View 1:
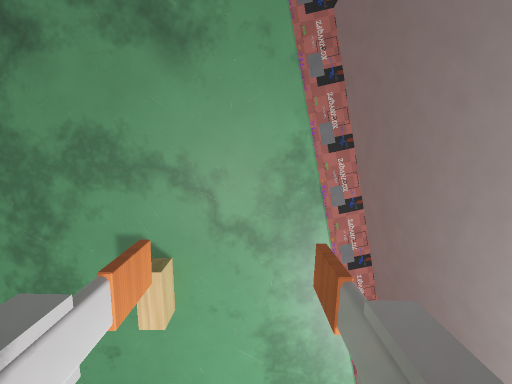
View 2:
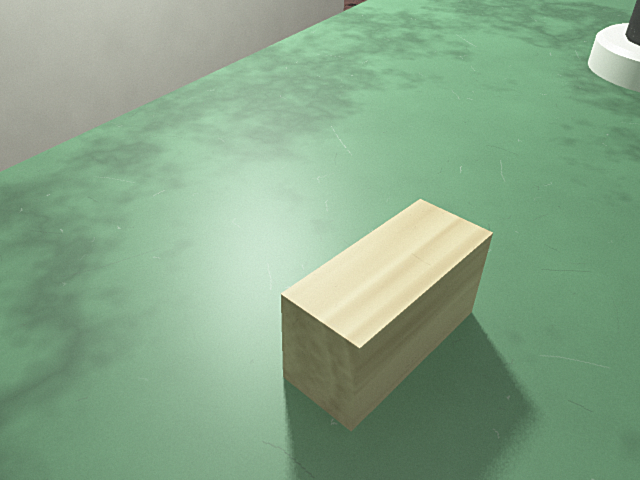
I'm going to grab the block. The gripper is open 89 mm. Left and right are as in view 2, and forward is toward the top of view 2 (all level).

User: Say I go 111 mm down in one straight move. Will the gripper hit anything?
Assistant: No
